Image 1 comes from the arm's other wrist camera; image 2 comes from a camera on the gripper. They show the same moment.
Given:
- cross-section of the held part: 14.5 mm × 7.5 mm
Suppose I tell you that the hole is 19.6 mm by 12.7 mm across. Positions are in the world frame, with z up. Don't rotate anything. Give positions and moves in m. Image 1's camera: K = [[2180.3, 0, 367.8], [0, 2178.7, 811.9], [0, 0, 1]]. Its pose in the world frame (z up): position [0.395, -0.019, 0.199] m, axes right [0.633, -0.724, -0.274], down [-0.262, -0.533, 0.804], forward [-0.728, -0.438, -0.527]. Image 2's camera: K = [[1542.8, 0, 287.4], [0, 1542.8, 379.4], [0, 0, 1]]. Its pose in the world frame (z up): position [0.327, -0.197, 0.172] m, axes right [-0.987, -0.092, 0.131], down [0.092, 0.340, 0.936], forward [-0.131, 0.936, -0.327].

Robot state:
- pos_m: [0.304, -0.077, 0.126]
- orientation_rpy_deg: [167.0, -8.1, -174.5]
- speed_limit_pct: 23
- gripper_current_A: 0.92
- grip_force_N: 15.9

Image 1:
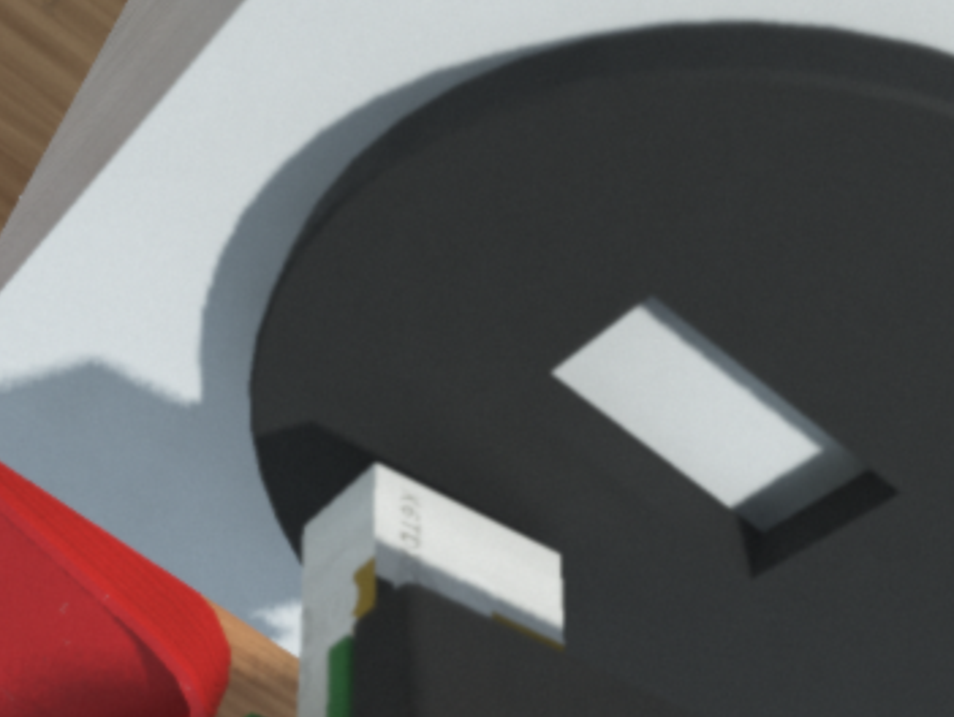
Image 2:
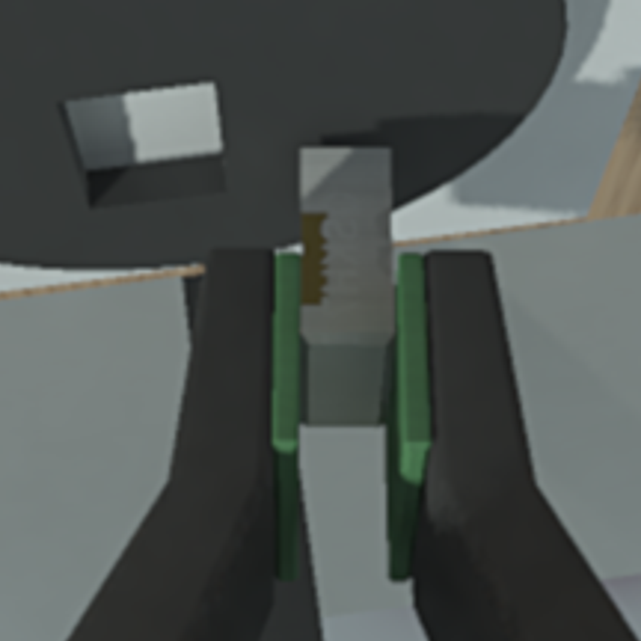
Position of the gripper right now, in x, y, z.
[0.304, -0.077, 0.126]
